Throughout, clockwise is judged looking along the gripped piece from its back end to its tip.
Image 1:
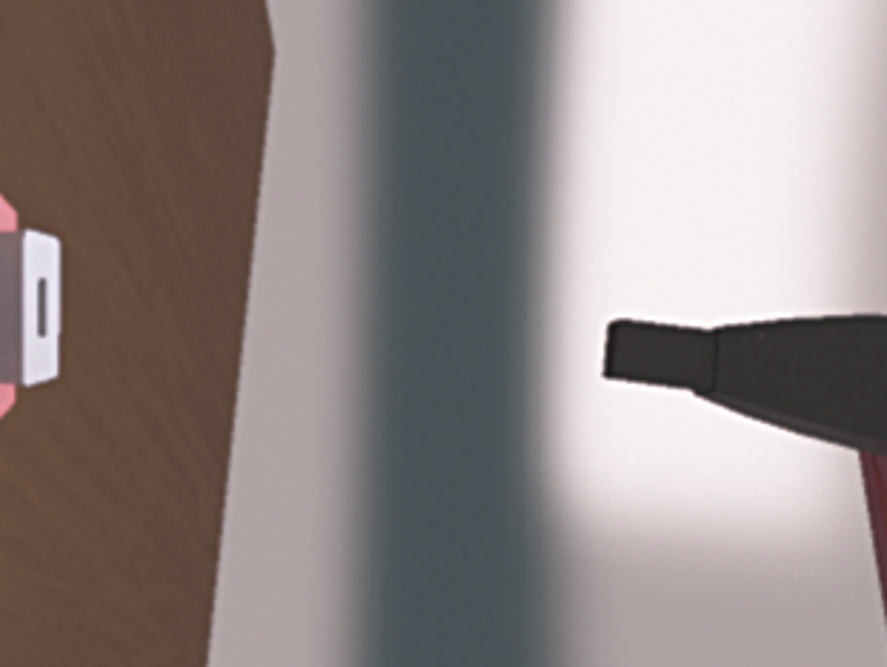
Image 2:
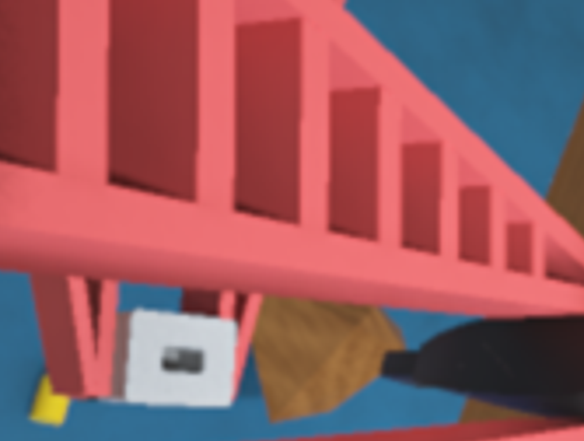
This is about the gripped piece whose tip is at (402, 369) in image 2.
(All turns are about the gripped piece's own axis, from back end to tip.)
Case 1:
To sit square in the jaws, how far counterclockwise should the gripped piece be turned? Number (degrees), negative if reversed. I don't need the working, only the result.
+15

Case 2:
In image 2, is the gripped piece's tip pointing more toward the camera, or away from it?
away

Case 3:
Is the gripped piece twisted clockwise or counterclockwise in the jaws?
clockwise
